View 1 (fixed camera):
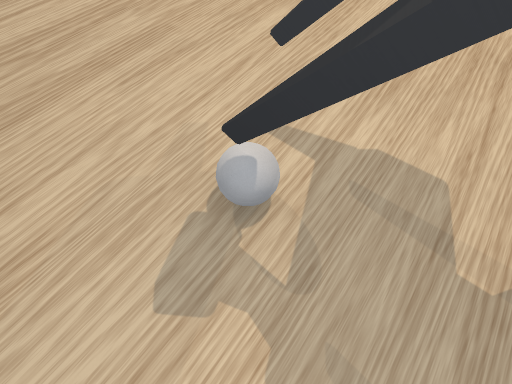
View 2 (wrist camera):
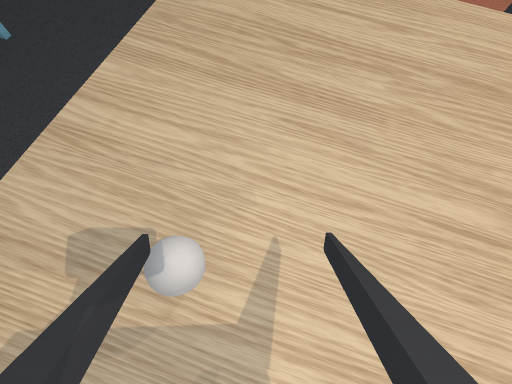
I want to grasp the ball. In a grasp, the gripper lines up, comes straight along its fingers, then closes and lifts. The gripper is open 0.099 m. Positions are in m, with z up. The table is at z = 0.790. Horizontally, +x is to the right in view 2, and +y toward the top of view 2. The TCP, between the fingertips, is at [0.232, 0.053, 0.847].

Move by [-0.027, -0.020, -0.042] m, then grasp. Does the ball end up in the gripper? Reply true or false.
false
